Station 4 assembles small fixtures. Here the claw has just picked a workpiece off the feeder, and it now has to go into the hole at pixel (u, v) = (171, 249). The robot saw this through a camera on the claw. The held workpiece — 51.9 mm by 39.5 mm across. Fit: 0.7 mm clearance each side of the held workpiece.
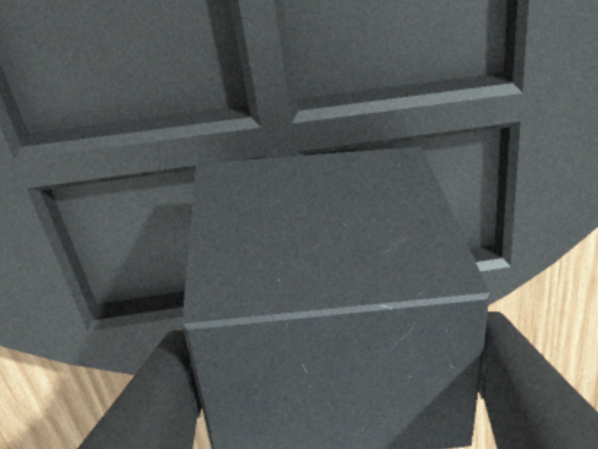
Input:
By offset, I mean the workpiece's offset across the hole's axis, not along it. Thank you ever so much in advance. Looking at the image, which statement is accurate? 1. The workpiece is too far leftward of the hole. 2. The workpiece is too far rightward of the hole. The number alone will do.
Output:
2
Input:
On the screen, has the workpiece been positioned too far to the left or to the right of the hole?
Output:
It has been positioned too far to the right.
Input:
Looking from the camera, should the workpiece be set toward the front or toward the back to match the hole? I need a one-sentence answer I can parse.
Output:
It should be set toward the back.
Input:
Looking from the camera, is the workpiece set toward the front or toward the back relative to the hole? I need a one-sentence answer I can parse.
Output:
It is set toward the front.
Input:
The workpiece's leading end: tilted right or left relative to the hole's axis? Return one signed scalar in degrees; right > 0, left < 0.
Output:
0.7
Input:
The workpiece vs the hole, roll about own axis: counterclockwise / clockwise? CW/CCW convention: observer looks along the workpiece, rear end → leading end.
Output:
clockwise
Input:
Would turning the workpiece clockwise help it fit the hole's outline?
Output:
No.
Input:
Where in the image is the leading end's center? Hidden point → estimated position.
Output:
(315, 227)
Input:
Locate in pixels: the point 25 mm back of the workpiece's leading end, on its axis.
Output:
(325, 286)
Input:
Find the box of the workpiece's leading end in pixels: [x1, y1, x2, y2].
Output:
[200, 148, 417, 298]
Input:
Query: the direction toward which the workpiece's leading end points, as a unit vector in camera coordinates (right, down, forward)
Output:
[-0.16, -0.63, 0.76]
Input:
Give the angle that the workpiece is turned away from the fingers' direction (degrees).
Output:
5.6
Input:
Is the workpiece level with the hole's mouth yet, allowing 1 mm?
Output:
no
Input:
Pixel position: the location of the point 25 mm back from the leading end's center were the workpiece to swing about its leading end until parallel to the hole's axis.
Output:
(327, 285)
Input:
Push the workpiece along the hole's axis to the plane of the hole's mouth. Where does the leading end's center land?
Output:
(311, 205)
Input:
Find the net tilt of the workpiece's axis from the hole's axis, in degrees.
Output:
0.7
